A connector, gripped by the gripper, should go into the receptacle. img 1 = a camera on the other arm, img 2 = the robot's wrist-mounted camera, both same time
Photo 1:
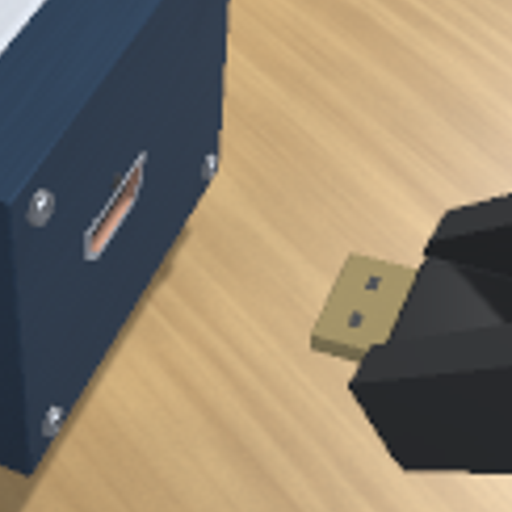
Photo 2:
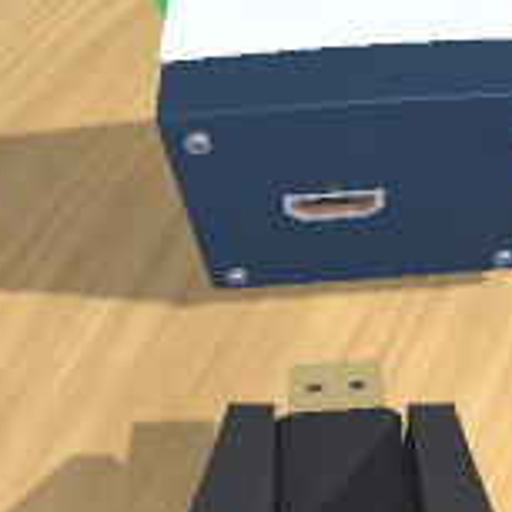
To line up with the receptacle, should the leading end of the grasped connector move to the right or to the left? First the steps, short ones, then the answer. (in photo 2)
Leading end at (335, 369), receptacle at (334, 205)
Gap along the axis ≈ 29.2 mm
Pushed straight in, it lands at (326, 212)
Its miss has a component of 8.7 px to the left
Scale that way ≈ 5.9 px/mm
Offset = 8.7 / 5.9 = 1.5 mm
Answer: Right

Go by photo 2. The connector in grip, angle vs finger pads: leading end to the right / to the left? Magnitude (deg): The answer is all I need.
3° left

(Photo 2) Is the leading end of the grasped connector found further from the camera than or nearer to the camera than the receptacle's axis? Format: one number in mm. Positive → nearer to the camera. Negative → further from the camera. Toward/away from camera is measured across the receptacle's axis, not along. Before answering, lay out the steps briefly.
Photo 2: leading end at (335, 369), receptacle at (334, 205)
Photo 1: leading end at (330, 304), receptacle at (115, 211)
Let g be the gap along the axis, d the offset away from photo 2's camera, and s the offset to the right in photo 2
s ≈ -1.5 mm
In photo 2 it looks 24.5 mm out along the axis: 0.8 g + 0.6 d = 24.5
In photo 1 it looks 2.4 mm across the axis (down is positive): 0.67 d - 0.74 s = 2.4
Solving: g = 29.2 mm, d = 1.9 mm
Answer: -1.9

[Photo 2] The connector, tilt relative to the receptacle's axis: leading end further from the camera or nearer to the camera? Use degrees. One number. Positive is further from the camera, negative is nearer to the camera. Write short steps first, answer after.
Leading end at (335, 369)
20 mm back along its center line: (341, 492)
If it were straight, that would be at (343, 497)
The difference has a component of 4.2 px nearer to the camera
At about 1.82 px/mm, that's 4.2 / 1.82 = 2.3 mm
Its rear end leans asin(2.3 / 20) = 7° that way, so its leading end points further from the camera
Answer: 7

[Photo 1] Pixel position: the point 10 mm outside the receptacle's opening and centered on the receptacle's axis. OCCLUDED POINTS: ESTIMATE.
(188, 236)

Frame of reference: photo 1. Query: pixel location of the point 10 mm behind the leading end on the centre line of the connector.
(411, 326)

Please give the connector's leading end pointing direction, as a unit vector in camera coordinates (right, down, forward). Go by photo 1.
[-0.89, -0.22, 0.40]

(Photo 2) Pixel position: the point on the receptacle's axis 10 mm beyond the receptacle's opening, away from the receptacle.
(337, 255)

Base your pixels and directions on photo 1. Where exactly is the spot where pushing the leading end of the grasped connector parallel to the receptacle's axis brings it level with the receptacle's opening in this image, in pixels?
(110, 229)

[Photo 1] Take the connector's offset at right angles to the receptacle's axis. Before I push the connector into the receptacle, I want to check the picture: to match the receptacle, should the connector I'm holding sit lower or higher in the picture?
higher

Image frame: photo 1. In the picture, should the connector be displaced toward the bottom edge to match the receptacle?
No
